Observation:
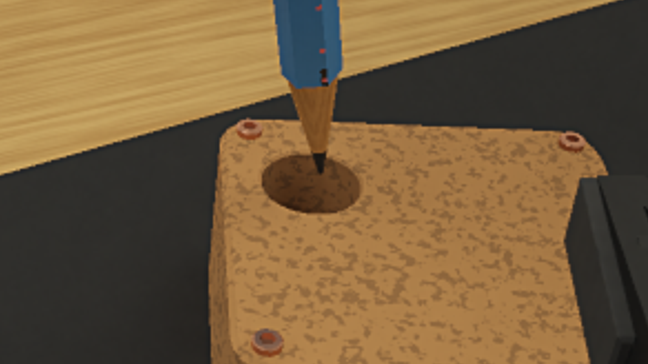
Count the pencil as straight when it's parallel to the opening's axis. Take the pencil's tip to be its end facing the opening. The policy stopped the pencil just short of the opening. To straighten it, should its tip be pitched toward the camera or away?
Its tip should be pitched toward the camera.
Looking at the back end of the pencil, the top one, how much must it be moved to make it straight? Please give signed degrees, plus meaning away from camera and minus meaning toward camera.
+5°
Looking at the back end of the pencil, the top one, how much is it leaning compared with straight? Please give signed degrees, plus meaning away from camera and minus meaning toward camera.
-5°
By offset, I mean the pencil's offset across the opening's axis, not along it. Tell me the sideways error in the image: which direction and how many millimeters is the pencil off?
Right, 1.4 mm
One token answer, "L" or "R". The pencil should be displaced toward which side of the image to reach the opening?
L
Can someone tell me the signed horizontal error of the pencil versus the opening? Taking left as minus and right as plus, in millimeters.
+1.4 mm
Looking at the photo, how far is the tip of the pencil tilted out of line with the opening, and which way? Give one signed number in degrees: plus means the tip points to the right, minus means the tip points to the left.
11°
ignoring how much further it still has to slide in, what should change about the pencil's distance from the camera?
make it farther
